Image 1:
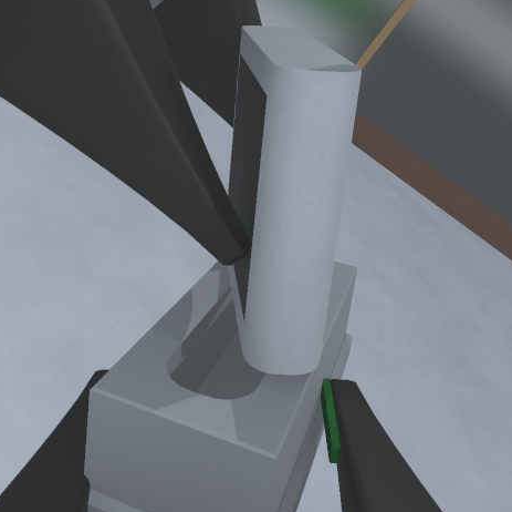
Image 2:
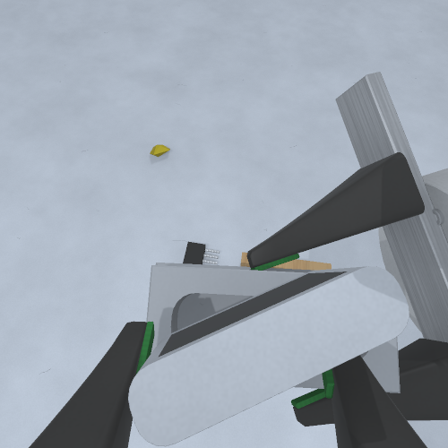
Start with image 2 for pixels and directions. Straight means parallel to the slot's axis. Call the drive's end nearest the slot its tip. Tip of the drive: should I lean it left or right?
Right.

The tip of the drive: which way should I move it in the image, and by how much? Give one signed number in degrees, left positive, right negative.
-3°

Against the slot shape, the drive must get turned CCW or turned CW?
CW

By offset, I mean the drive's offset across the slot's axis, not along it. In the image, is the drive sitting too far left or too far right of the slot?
Left

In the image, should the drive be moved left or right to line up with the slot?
Right

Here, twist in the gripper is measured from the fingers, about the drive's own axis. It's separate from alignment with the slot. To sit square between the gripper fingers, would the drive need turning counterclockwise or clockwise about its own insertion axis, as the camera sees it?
Clockwise

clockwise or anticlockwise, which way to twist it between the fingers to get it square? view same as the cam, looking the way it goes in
clockwise

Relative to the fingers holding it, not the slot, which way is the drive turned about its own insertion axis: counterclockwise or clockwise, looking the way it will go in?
Counterclockwise
